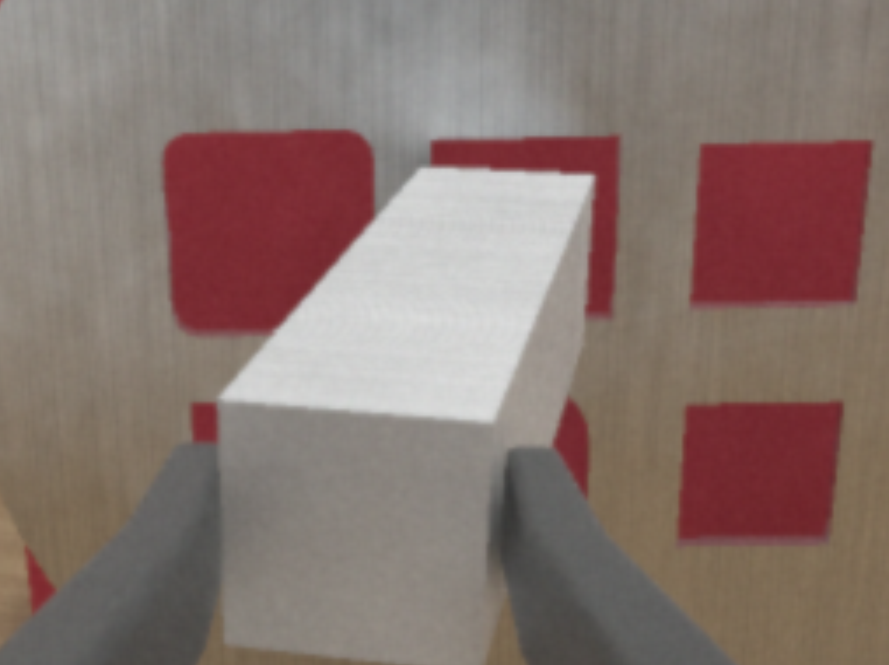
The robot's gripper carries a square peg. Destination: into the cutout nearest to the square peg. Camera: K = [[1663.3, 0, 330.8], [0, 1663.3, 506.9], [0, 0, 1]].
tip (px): x=503, y=255
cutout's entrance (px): x=523, y=231
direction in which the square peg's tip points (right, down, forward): [0.23, -0.39, 0.89]
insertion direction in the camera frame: [0.02, -0.40, 0.92]
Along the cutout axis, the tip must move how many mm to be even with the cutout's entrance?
Unclear when looking along the axis: probably 0 to 19 mm. A look from the side would settle it.
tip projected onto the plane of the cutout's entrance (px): x=498, y=240
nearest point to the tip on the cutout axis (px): x=529, y=246
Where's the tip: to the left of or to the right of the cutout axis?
left
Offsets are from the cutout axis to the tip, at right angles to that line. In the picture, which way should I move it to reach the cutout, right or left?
right
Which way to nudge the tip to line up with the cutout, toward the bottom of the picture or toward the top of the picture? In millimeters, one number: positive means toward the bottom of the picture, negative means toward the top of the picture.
-1.6
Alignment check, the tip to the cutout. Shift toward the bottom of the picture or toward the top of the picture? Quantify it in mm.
up, 1.6 mm
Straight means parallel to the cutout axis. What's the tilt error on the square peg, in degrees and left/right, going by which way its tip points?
11.9° right
